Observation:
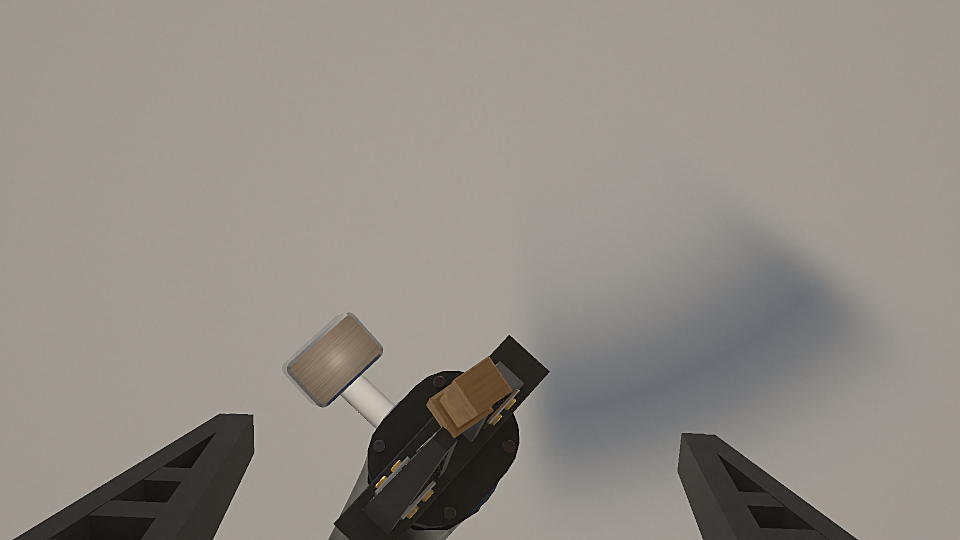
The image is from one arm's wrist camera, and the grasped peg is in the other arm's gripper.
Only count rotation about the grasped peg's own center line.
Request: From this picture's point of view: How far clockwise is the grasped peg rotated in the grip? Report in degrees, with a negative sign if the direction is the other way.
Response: 13

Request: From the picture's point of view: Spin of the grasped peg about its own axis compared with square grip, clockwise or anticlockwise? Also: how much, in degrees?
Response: 13 degrees clockwise

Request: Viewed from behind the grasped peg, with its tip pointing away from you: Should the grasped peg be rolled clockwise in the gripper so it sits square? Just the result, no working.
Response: Yes

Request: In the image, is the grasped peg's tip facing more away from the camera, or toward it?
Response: Toward
